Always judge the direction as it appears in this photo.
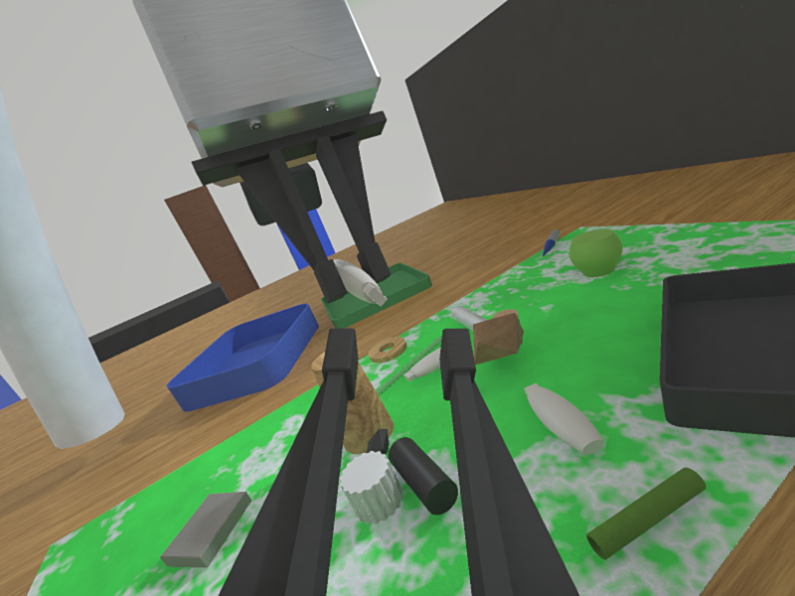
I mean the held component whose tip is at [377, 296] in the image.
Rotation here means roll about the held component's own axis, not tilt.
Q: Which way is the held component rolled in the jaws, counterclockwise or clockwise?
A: Counterclockwise

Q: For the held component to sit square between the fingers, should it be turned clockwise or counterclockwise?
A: Clockwise
